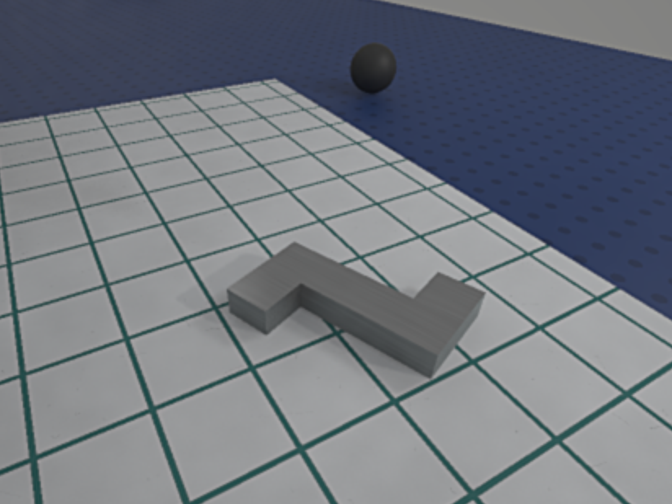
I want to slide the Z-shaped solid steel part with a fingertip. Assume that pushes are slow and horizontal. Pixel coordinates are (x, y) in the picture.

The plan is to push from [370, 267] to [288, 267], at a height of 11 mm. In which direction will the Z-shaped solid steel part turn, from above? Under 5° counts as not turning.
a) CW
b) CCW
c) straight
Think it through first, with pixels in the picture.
In the picture, it goes mostly left.
The center of mass is at [354, 302].
The push's line passes above the center of mass.
Pushing left, above the center of mass, turns it counterclockwise.
Answer: b
